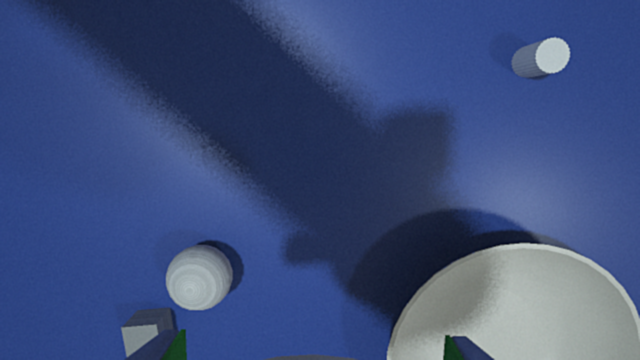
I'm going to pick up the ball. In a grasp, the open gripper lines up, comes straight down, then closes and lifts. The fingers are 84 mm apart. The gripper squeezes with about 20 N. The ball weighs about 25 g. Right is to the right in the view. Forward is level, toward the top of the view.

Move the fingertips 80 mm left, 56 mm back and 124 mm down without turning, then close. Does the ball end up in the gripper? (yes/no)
no

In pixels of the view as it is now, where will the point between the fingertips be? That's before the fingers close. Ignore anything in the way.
(196, 315)
